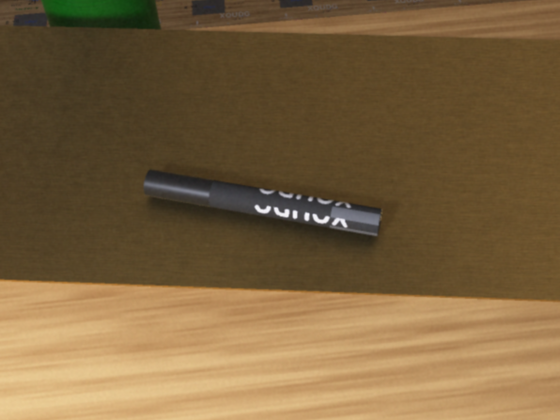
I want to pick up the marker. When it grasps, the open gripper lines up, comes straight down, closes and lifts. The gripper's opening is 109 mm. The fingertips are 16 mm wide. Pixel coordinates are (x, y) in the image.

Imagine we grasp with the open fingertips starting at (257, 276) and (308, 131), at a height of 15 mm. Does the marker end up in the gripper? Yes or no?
No
